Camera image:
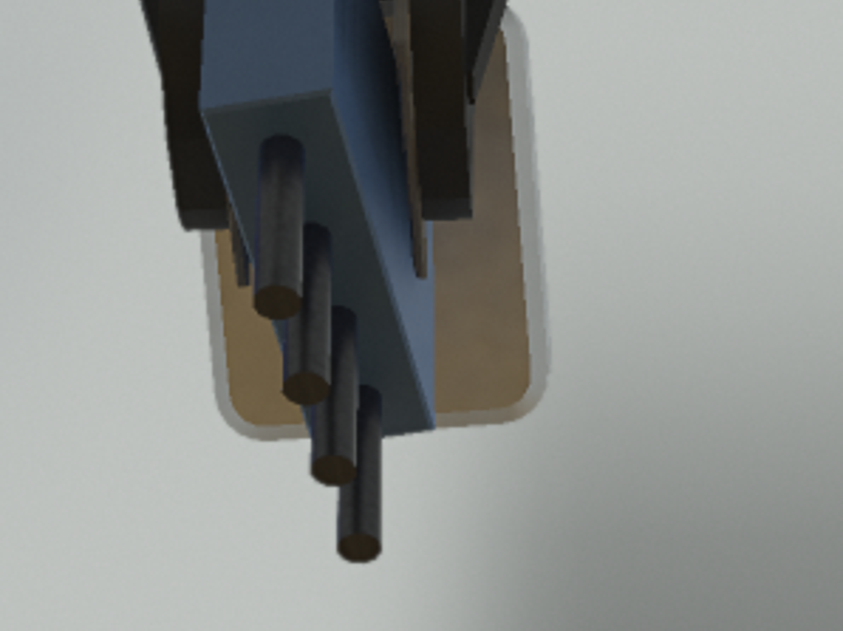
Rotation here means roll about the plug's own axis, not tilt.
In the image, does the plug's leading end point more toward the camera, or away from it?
Toward

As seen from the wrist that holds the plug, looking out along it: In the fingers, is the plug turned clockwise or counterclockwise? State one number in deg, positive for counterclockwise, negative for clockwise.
-9

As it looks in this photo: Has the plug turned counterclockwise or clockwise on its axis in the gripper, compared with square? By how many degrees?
Counterclockwise, 9°

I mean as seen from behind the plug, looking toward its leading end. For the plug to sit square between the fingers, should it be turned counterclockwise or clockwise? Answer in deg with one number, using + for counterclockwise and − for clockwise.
9
